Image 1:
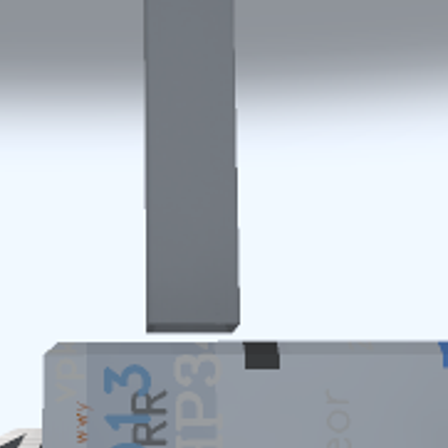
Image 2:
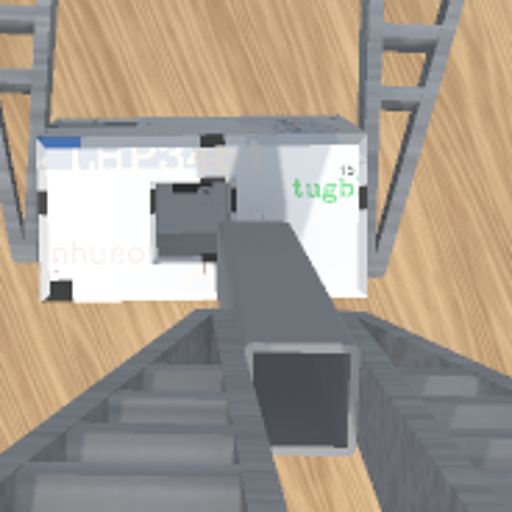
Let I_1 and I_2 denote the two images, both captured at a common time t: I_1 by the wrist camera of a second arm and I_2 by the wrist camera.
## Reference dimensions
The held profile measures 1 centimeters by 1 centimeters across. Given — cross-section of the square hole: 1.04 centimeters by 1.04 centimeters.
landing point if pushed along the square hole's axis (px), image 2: (251, 253)
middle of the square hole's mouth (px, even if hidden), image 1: (269, 351)
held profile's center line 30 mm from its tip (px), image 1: (188, 73)
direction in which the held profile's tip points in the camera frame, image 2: [-0.02, -0.14, 0.99]
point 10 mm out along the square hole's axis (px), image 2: (195, 233)
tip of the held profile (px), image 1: (191, 328)
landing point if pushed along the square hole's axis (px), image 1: (192, 355)

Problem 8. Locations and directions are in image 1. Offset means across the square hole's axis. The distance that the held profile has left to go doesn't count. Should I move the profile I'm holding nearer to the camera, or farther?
I should move it nearer.

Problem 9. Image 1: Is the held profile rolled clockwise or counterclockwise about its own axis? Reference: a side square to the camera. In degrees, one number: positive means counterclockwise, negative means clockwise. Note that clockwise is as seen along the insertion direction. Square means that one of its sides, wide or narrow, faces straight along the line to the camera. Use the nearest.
4
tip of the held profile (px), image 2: (253, 257)
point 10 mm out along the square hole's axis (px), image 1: (267, 260)

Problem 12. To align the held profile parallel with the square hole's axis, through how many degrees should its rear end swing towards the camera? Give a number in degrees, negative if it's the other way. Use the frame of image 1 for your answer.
0
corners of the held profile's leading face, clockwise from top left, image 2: (217, 220), (291, 222), (288, 294), (215, 293)

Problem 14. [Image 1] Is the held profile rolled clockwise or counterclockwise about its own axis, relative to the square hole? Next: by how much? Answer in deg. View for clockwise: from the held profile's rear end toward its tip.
clockwise, 2 degrees

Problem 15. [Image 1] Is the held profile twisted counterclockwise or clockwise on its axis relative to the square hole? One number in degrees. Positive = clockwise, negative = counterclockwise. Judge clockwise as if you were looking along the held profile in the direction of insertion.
2
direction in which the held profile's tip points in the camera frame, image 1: [0.01, 0.99, -0.15]
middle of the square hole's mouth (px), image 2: (193, 220)
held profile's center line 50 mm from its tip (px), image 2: (285, 355)
